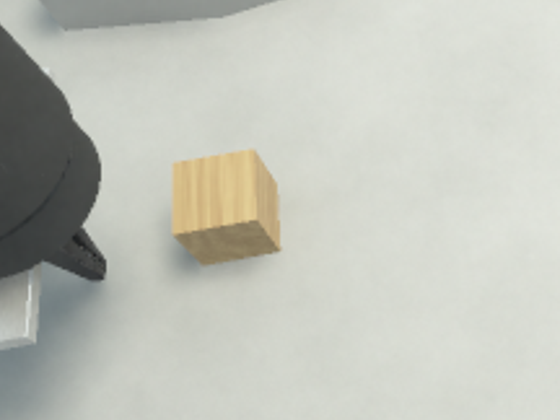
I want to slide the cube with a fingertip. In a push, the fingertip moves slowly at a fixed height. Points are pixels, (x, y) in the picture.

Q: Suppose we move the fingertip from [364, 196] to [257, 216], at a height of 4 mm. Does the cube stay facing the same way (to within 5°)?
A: Yes.
